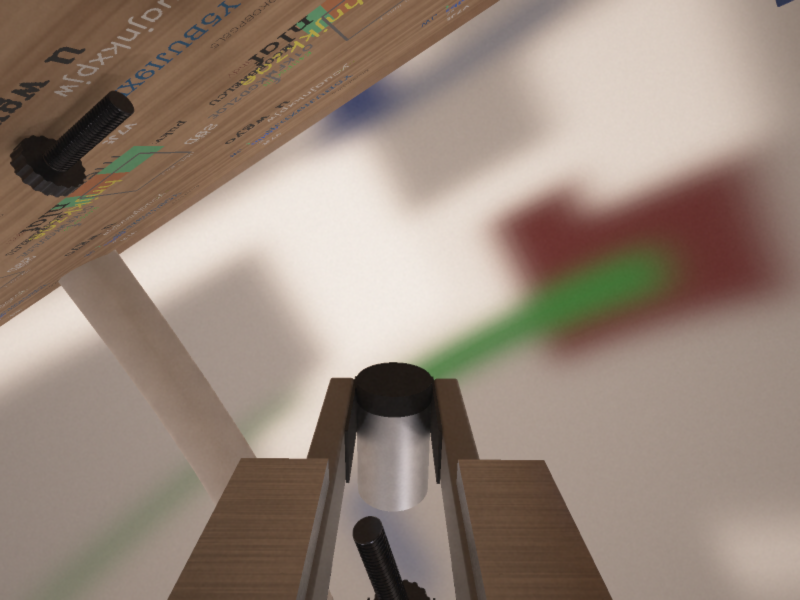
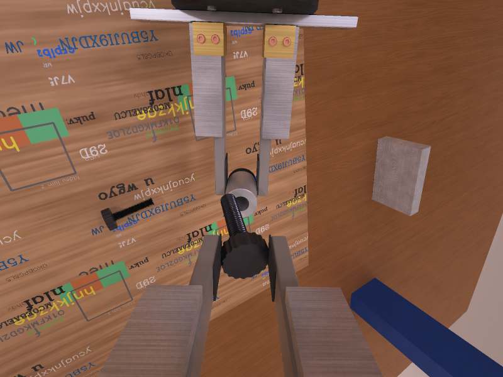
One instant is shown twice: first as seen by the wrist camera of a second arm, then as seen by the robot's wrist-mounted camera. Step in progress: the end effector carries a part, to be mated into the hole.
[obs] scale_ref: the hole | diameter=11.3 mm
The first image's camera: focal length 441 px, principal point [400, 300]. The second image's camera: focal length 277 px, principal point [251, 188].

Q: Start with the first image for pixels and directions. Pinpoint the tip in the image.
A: [367, 528]
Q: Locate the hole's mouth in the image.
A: [392, 486]
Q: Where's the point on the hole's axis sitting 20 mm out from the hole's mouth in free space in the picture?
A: [392, 536]
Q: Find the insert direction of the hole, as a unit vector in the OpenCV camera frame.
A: [0.01, -0.96, -0.29]
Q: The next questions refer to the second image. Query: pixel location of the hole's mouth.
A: [240, 203]
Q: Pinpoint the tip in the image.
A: [228, 199]
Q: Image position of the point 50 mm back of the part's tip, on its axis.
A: [245, 258]
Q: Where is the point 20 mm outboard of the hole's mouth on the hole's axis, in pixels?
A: [239, 219]
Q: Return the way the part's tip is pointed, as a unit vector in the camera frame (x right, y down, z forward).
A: [-0.24, -0.54, 0.81]
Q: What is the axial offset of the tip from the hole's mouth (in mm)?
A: 9 mm
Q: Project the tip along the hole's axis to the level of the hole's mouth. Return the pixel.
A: [228, 193]
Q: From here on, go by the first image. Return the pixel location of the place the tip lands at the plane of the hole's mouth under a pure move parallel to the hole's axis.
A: [366, 504]
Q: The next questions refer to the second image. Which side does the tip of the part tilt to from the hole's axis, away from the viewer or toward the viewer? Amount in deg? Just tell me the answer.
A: toward, 7°
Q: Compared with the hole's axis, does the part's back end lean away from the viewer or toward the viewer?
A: away
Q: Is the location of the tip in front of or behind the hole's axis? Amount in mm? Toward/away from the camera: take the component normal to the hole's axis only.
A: in front, 7 mm
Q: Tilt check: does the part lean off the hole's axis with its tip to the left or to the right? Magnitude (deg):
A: left, 14°
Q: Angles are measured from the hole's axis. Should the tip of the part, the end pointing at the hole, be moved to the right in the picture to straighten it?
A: Yes
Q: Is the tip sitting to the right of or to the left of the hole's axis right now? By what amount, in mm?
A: left, 8 mm
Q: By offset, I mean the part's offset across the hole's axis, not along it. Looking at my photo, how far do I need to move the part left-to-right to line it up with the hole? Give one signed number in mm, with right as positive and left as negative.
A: +8 mm
